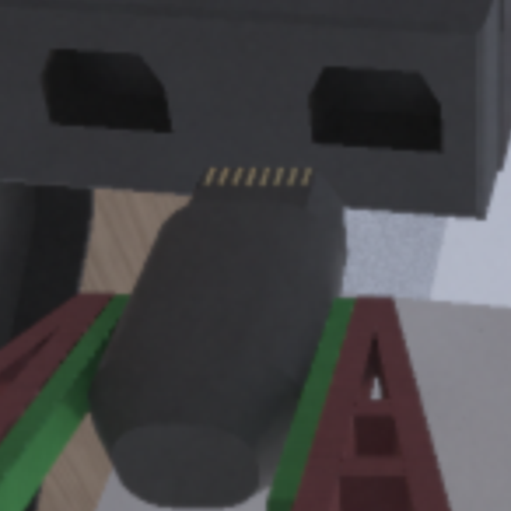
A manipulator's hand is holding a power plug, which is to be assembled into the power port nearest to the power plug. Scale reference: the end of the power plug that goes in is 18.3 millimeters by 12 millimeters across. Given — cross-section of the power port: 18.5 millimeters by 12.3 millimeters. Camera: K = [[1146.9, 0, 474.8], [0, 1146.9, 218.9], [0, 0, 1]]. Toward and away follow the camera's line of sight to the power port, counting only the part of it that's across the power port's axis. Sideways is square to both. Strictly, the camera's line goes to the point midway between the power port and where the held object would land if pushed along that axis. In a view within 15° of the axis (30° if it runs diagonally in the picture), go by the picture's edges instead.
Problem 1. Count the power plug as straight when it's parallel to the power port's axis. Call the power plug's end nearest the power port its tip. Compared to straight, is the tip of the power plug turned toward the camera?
No

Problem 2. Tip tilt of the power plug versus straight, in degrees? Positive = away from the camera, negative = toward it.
+4°

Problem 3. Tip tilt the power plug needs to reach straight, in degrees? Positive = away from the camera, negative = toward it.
-4°

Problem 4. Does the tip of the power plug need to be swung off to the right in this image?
Yes.

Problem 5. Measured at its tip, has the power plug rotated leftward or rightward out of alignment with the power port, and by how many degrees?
Leftward, 7°

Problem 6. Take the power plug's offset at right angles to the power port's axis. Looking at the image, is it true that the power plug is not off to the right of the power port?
Yes

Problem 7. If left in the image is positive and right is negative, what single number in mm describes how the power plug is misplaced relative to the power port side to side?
+6 mm

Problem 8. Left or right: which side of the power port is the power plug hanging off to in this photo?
left
